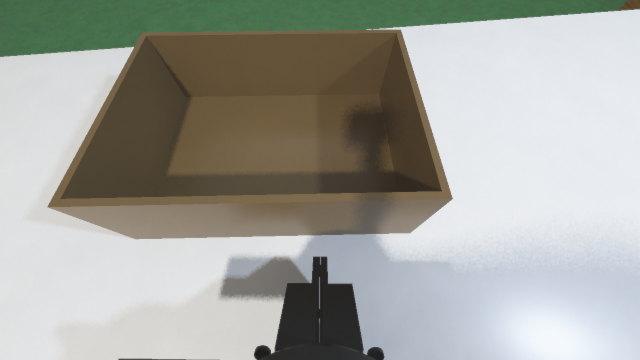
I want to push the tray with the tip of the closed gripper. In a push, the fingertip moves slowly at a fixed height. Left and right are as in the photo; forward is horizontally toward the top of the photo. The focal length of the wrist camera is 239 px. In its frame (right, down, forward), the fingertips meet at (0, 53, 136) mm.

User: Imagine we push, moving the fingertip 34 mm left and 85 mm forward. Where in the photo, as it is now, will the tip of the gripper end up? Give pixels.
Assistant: (273, 149)

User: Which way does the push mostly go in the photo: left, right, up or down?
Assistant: up

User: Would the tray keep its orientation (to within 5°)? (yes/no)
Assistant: yes

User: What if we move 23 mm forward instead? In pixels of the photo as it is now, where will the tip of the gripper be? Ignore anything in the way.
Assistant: (320, 233)

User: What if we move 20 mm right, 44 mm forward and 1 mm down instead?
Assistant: (350, 201)

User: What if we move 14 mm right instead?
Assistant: (345, 272)
